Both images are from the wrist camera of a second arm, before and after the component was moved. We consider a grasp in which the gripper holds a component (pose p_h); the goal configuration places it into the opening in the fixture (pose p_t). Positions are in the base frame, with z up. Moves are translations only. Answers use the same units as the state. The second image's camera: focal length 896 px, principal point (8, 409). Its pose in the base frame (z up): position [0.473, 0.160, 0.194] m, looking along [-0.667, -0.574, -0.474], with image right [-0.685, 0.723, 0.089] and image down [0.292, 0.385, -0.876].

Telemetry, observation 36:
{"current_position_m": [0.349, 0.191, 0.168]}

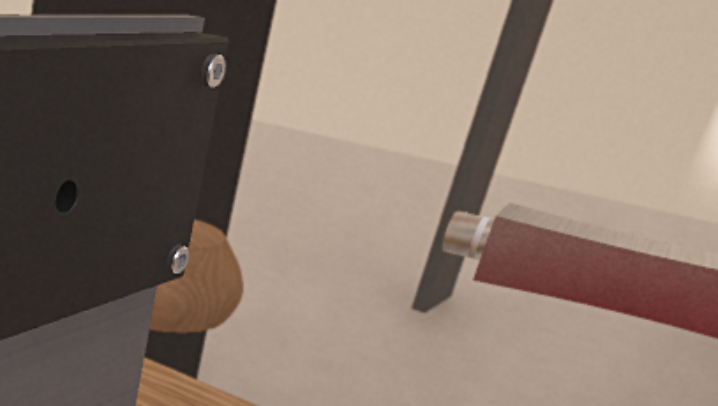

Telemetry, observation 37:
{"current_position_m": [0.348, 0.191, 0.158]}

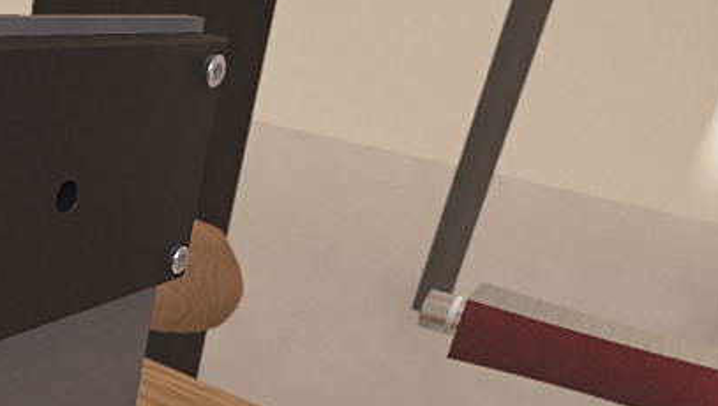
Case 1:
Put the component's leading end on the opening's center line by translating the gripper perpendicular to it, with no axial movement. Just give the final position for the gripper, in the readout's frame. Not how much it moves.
[0.345, 0.191, 0.156]
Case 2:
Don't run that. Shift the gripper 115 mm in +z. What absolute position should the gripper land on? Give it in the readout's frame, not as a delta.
[0.348, 0.191, 0.273]
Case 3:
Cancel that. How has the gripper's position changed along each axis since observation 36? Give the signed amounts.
[-0.001, 0.000, -0.010]
